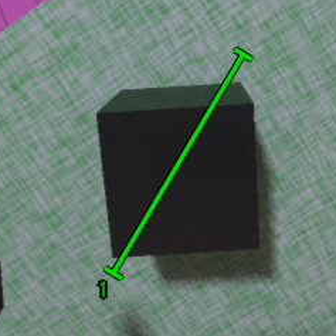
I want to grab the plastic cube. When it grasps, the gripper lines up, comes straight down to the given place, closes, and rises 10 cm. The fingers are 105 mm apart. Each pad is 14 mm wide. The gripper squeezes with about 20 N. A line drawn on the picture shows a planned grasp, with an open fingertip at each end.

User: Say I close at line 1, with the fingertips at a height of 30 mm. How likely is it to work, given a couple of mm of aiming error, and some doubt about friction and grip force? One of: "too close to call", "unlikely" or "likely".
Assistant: likely
